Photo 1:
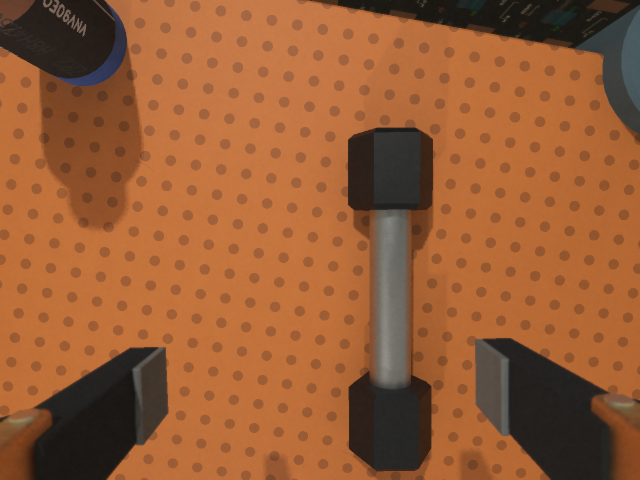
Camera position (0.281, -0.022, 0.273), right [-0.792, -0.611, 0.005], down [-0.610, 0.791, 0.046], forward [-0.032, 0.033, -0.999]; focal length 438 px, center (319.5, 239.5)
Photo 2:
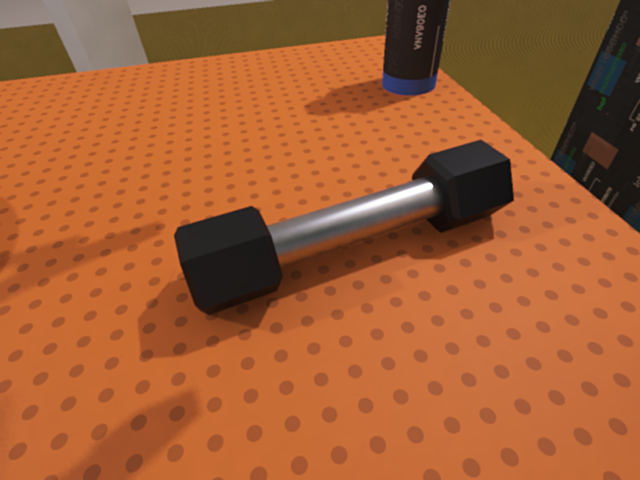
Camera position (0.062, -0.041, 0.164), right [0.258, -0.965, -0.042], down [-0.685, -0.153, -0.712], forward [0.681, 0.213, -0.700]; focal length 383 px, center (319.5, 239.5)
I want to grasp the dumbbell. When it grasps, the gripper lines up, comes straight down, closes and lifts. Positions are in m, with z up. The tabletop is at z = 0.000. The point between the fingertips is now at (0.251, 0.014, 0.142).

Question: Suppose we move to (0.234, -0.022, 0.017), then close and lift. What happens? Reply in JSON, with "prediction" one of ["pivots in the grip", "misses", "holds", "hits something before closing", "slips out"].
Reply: {"prediction": "holds"}

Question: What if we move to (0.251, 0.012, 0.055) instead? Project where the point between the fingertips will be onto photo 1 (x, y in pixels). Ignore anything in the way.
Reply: (322, 310)

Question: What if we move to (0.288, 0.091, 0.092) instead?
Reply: (140, 421)

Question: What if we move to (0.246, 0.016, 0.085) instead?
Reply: (325, 338)

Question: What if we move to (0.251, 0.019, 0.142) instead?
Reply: (312, 387)

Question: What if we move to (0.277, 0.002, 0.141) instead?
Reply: (276, 291)

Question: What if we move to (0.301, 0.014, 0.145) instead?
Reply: (186, 276)

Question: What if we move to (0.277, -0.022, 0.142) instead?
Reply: (327, 229)
